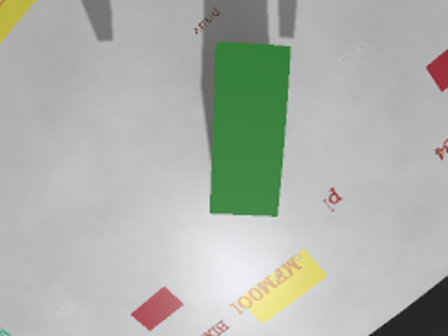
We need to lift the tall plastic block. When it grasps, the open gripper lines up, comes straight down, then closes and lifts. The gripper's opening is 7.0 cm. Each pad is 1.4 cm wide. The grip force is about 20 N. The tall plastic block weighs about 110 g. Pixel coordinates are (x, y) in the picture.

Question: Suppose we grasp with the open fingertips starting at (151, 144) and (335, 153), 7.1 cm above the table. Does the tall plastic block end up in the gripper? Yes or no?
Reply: No
